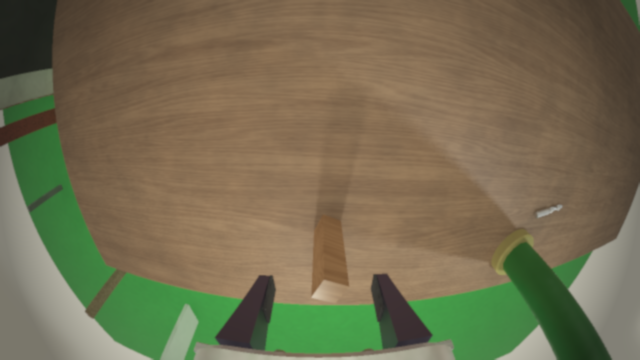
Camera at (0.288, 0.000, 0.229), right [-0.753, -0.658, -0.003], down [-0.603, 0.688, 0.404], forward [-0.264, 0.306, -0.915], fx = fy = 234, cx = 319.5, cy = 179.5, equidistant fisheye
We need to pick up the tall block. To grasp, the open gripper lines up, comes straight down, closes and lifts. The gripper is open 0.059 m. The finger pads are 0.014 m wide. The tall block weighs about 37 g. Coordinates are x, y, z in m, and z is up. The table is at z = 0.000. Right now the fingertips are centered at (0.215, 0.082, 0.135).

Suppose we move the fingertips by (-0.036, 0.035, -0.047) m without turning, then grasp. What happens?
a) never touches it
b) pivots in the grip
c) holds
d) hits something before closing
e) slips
c
